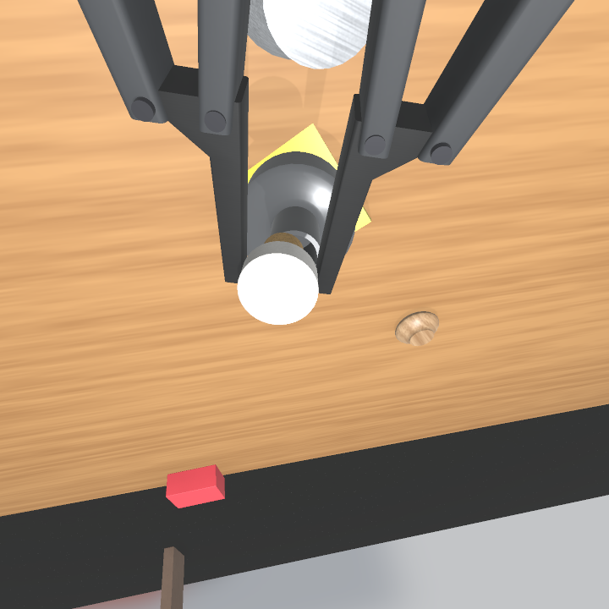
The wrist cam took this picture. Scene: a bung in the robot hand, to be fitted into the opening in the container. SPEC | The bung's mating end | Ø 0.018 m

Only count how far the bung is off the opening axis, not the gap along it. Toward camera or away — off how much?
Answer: 4 mm toward the camera.
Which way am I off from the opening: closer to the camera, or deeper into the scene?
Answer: Closer to the camera.
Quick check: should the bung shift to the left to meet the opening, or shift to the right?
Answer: It should shift to the right.
